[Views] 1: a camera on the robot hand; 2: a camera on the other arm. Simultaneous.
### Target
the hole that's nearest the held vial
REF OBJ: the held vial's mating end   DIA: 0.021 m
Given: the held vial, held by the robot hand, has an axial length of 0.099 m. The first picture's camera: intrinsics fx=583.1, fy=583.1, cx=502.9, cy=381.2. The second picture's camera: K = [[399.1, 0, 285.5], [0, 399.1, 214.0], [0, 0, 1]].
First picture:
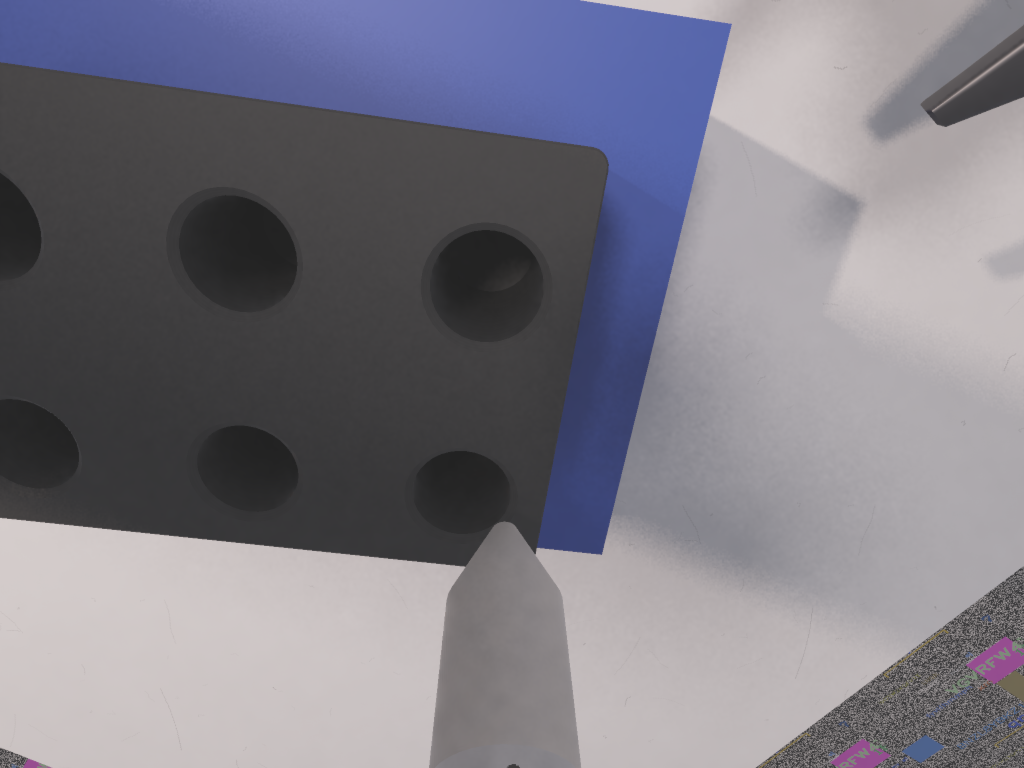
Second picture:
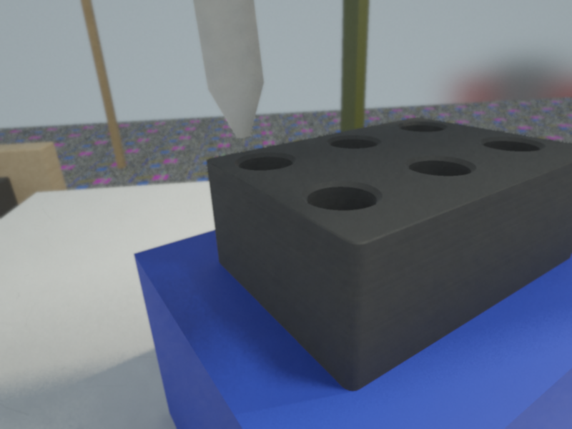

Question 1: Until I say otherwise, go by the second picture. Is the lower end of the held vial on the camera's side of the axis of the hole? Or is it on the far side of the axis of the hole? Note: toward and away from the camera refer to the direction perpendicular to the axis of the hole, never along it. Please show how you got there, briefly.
The second picture: tip at (243, 136), hole at (265, 160)
The first picture: tip at (504, 531), hole at (461, 497)
Let g be the gap along the axis, d the offset away from the second picture's camera, and s the offset to the right in the second picture
s ≈ -8.1 mm
In the second picture it looks 9.8 mm out along the axis: 0.96 g + 0.28 d + 0.01 s = 9.8
In the first picture it looks 5.8 mm out along the axis: 0.56 g + 0.73 d - 0.39 s = 5.8
Solving: g = 11.9 mm, d = -5.5 mm
Answer: camera's side

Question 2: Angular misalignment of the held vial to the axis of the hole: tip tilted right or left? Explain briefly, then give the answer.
Tip at (243, 136)
30 mm back along its center line: (231, 53)
If it were straight, that would be at (236, 53)
The difference has a component of 5.3 px left
At about 2.79 px/mm, that's 5.3 / 2.79 = 1.9 mm
Its tail end leans asin(1.9 / 30) = 4° that way, so its tip points right
Answer: right

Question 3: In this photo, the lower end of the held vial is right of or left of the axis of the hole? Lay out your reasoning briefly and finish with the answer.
Tip at (243, 136), hole at (265, 160)
Gap along the axis ≈ 11.9 mm
Pushed straight in, it lands at (245, 166)
Its miss has a component of 19.9 px left
Scale that way ≈ 2.46 px/mm
Offset = 19.9 / 2.46 = 8.1 mm
Answer: left

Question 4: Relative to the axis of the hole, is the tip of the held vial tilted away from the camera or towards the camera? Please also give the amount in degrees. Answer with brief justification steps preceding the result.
If it were straight, the held vial would be seen about 77° from end-on
It's seen about 82° from end-on
Its tail end leans 82 - 77 = 5° away from the camera, so its tip points towards the camera
Answer: towards, 5°
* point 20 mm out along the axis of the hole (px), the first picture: (454, 556)
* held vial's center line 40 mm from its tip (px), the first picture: (505, 723)
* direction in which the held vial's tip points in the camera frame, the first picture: [0.00, -0.49, 0.87]
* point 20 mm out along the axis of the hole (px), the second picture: (262, 111)
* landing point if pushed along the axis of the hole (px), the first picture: (504, 498)
